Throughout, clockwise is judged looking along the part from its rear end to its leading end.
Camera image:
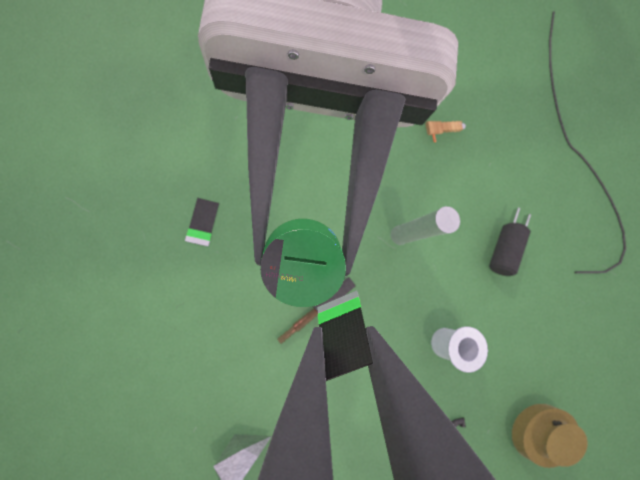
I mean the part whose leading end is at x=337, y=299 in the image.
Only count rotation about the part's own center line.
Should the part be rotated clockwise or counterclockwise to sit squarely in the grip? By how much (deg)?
Clockwise, 28°
